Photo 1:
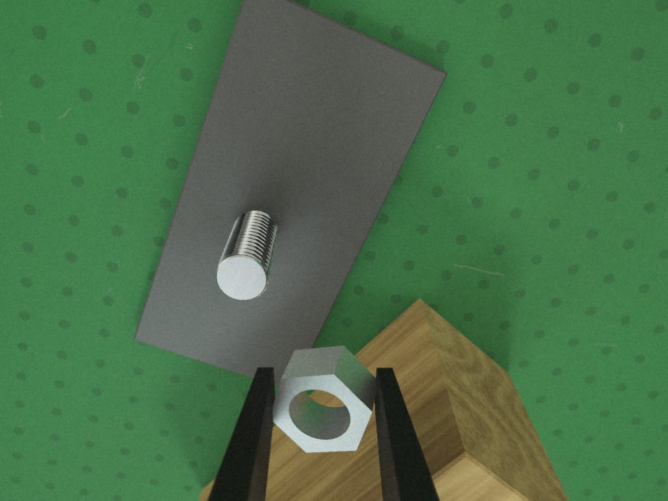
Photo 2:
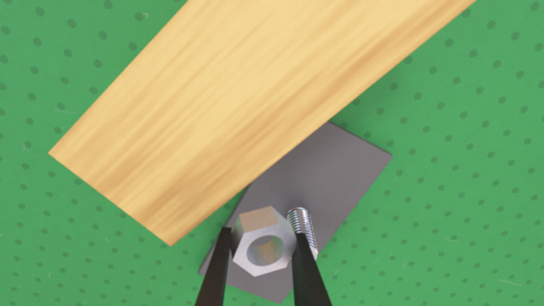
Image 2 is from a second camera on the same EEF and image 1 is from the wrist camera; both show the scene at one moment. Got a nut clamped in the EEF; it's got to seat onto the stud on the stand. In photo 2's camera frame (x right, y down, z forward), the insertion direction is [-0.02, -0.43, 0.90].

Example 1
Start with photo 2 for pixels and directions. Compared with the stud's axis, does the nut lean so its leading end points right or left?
left

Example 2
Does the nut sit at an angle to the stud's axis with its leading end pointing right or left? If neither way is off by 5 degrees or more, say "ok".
left
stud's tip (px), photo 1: (241, 278)
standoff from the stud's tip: 11.5 mm
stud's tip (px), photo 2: (303, 256)
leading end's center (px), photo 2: (259, 231)
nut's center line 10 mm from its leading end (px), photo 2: (265, 250)
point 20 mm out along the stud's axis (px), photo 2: (309, 295)

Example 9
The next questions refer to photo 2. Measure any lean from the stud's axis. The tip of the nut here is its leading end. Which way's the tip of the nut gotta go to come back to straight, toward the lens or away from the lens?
Away

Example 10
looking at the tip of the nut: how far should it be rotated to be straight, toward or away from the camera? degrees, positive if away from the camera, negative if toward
+3°
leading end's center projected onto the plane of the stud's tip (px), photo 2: (260, 212)
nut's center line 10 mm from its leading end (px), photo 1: (319, 414)
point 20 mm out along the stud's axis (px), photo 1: (226, 328)
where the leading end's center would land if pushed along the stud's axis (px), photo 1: (330, 352)

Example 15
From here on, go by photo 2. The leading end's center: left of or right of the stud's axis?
left

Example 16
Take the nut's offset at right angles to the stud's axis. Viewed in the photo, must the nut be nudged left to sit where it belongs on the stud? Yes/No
No
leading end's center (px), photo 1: (330, 383)

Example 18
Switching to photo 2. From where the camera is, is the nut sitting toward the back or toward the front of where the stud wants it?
front
